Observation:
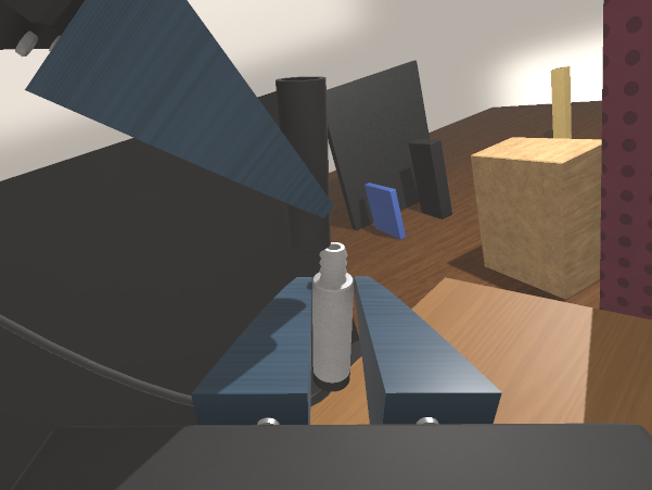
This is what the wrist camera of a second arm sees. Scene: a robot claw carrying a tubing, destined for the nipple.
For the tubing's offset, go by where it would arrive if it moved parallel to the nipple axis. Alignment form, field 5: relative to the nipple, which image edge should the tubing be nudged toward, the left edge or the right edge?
Right edge
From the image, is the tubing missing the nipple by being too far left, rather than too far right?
Yes
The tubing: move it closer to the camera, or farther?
Farther
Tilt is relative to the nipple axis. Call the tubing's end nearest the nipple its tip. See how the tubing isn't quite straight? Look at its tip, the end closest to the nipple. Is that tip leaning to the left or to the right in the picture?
Right
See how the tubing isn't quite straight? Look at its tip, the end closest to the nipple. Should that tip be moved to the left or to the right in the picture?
Left
